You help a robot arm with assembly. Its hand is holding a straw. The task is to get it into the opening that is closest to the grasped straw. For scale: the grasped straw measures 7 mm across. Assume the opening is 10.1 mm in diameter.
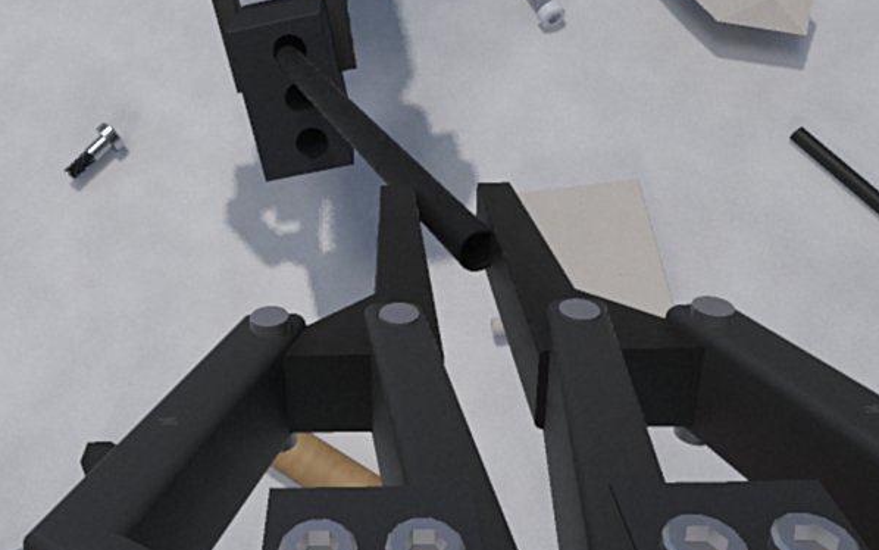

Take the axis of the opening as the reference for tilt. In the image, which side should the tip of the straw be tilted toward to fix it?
Right
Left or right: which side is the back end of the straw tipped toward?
Right
